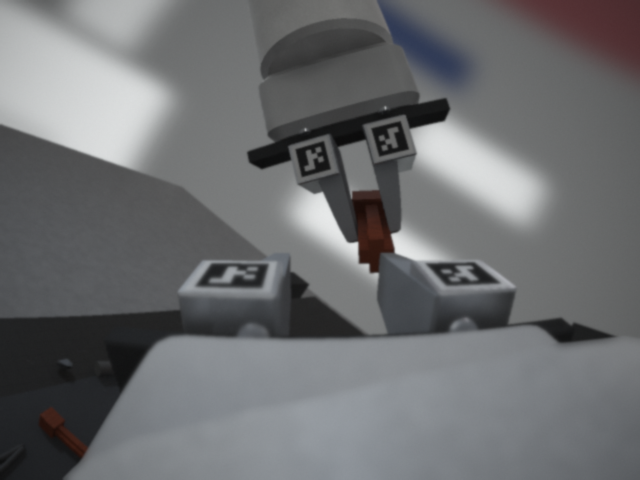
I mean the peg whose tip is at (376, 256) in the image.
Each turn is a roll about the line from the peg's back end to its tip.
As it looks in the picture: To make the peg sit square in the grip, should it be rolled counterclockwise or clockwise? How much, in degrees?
Counterclockwise, 12°
